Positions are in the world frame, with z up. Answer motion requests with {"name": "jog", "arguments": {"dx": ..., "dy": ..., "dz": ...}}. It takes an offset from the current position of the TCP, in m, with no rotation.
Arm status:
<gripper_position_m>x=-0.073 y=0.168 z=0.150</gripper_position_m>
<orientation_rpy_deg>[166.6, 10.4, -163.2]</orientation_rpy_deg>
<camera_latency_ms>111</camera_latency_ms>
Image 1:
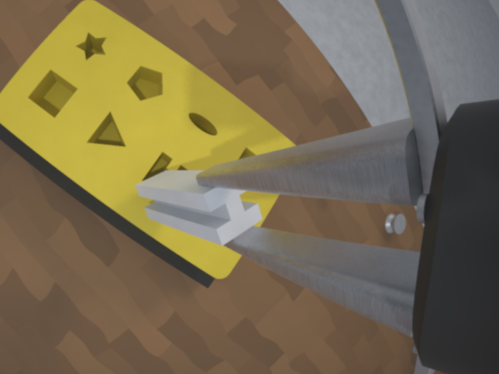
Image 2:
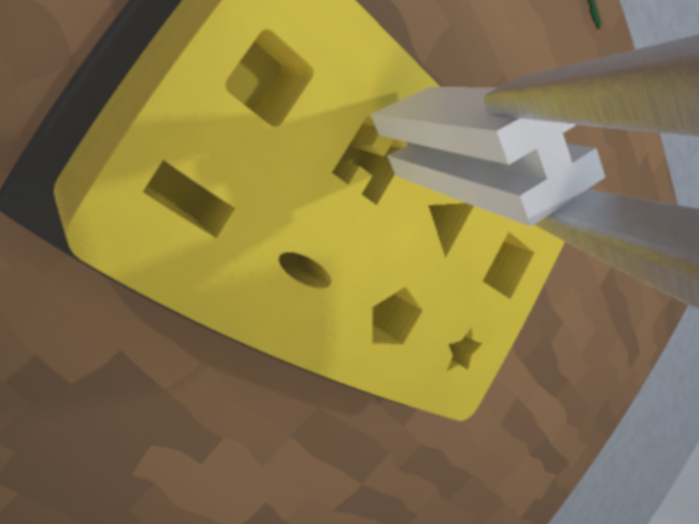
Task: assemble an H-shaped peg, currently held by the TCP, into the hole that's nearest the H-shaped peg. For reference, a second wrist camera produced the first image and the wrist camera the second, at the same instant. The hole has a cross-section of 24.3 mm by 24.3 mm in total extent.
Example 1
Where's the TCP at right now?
x=-0.073 y=0.168 z=0.150

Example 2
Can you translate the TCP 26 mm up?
{"name": "jog", "arguments": {"dx": 0.000, "dy": 0.000, "dz": 0.026}}
